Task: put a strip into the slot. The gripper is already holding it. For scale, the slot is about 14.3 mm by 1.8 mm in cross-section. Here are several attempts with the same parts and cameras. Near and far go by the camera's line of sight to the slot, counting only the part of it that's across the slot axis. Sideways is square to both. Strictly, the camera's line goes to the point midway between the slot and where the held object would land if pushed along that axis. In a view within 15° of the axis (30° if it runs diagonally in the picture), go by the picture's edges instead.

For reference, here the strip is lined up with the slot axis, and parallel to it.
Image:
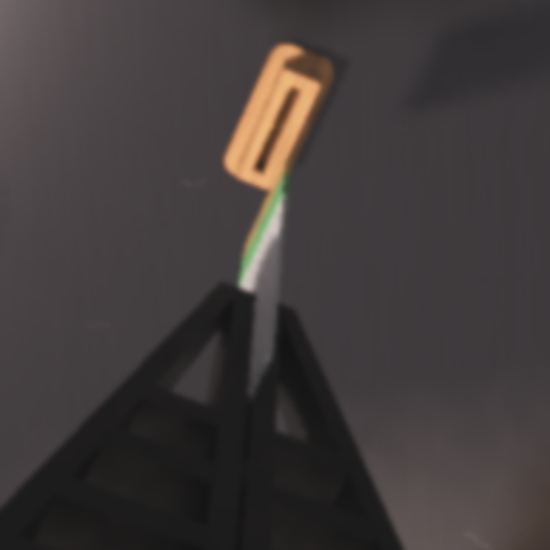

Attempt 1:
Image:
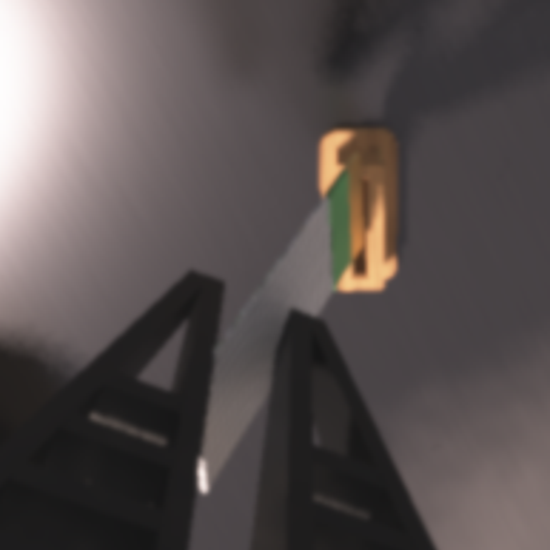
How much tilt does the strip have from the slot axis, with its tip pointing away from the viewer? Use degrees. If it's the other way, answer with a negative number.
-3
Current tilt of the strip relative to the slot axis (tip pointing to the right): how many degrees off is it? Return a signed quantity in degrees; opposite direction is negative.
22
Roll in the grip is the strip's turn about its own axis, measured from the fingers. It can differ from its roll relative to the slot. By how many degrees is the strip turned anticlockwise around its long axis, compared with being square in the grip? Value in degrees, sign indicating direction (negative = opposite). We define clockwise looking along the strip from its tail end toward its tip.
27
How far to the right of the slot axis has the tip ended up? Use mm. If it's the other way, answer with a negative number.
-0.1
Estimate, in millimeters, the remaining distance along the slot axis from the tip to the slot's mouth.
0.6 mm

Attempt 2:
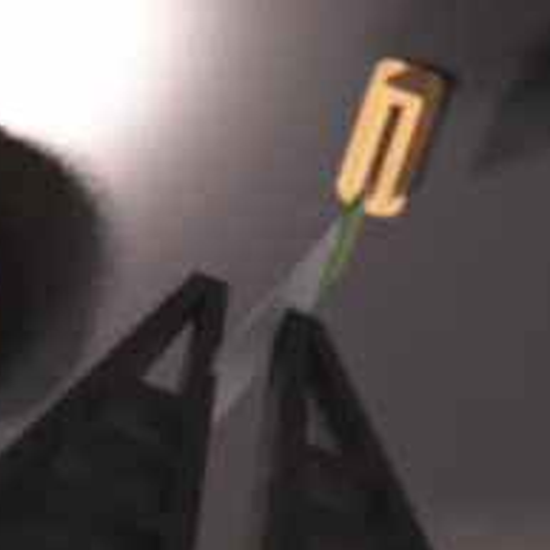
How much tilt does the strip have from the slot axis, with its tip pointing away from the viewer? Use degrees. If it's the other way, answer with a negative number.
-4
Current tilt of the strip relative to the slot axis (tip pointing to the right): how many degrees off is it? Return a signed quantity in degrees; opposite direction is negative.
6
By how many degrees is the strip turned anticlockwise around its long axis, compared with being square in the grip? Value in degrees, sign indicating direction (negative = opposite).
6
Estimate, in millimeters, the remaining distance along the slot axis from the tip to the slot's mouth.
14.9 mm

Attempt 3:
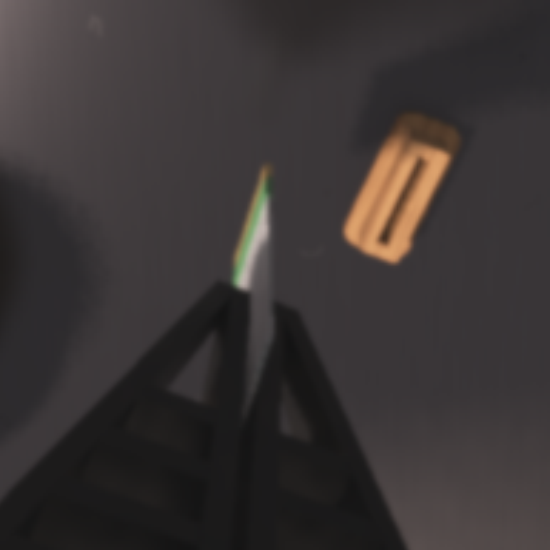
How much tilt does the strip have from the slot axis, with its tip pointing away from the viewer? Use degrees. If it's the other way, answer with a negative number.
3
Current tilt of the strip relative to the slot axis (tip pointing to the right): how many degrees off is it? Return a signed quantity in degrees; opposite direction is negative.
-3
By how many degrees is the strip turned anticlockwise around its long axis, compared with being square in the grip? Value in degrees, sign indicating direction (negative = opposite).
6
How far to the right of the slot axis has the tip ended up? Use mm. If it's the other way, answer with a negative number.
-20.1
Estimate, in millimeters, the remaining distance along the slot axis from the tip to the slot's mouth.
15.2 mm
